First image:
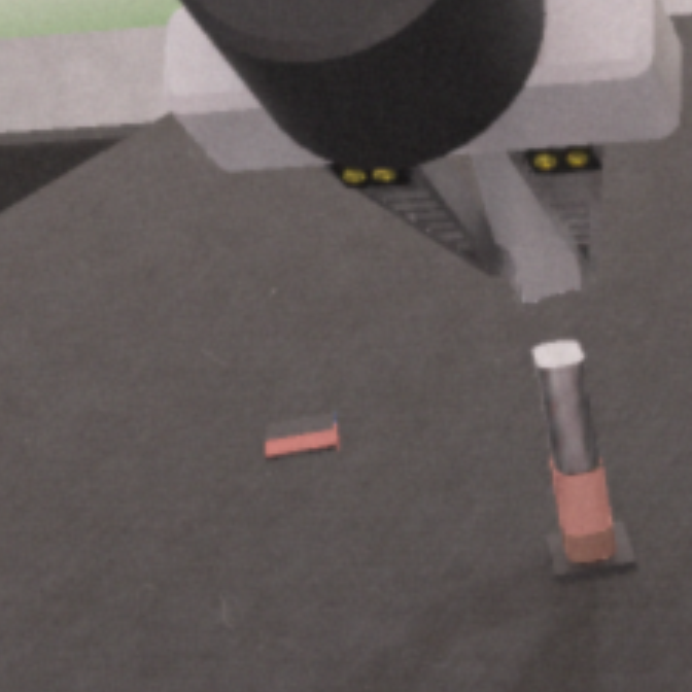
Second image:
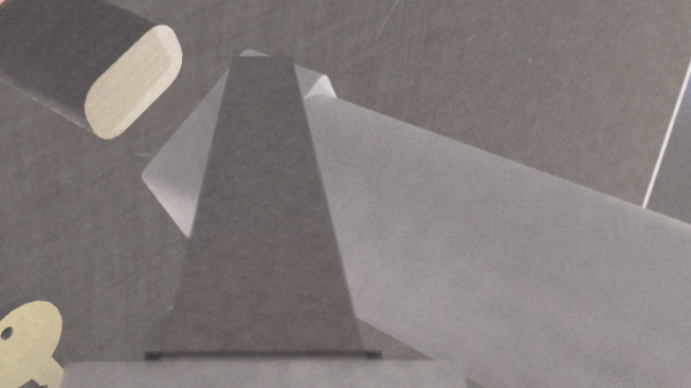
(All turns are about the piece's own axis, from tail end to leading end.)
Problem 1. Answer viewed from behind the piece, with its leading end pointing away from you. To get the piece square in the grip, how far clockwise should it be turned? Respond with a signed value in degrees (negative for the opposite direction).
23
